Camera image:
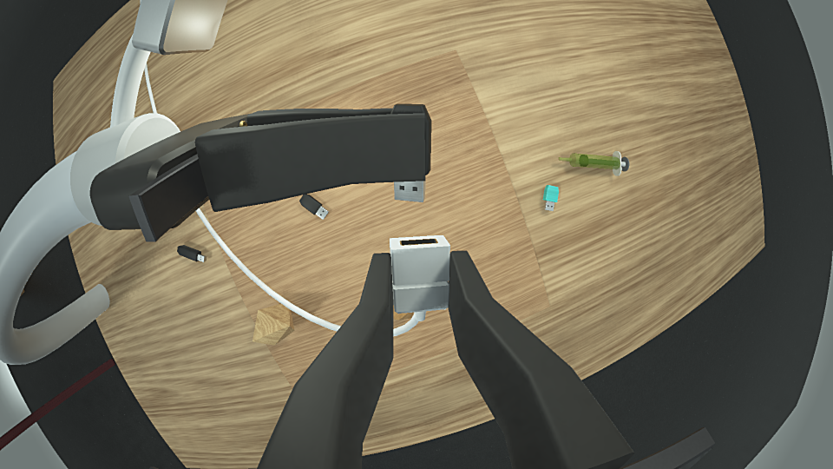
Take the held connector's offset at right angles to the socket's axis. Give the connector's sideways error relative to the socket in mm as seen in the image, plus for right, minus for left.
-2.9 mm
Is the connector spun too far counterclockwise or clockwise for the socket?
Clockwise
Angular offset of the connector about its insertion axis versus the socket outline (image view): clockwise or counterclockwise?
clockwise
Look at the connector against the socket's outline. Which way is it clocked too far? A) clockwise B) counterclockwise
A
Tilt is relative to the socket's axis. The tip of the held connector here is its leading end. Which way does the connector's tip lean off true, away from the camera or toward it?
Away
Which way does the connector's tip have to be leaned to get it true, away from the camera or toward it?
Toward
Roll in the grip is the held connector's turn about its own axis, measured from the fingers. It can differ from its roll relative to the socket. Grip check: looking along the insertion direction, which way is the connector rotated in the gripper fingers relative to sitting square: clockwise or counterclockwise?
Clockwise
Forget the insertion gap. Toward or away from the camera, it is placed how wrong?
Too far away from the camera
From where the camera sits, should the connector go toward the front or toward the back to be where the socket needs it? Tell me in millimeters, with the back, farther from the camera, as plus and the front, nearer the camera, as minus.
-22.1 mm
